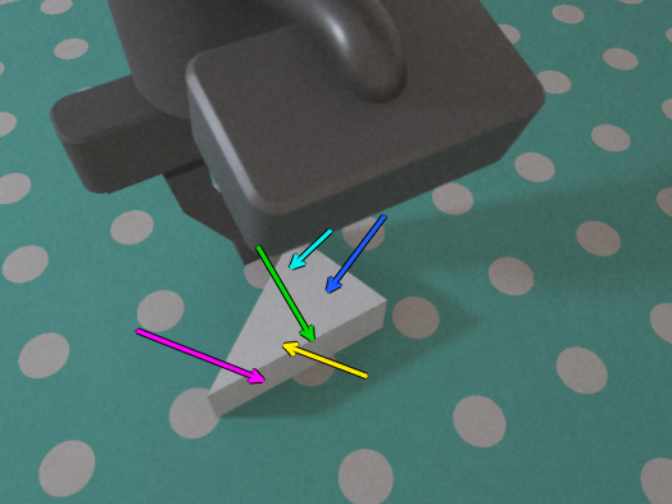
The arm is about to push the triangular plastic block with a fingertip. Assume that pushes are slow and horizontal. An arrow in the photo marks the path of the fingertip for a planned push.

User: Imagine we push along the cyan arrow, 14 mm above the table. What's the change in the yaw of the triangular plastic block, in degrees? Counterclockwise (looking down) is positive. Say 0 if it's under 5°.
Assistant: 25
